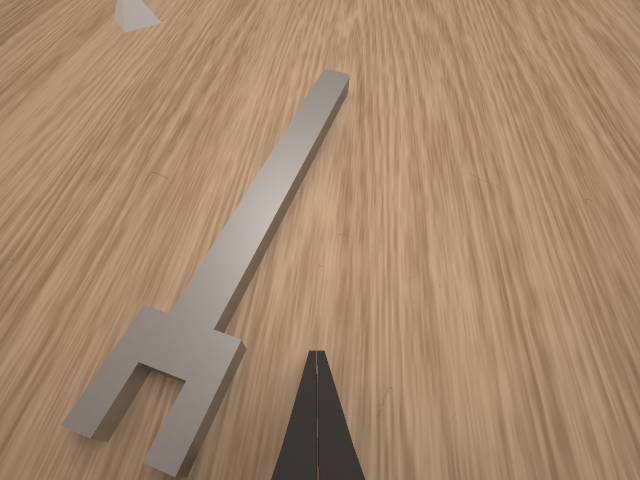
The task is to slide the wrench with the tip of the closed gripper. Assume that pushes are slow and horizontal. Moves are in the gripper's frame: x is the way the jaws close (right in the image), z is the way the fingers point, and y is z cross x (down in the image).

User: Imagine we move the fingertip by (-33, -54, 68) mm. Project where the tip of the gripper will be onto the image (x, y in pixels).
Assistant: (248, 181)

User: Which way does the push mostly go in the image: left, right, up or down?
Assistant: up

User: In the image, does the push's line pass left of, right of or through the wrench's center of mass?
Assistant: Through it

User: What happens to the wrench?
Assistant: It slides along with almost no turn.
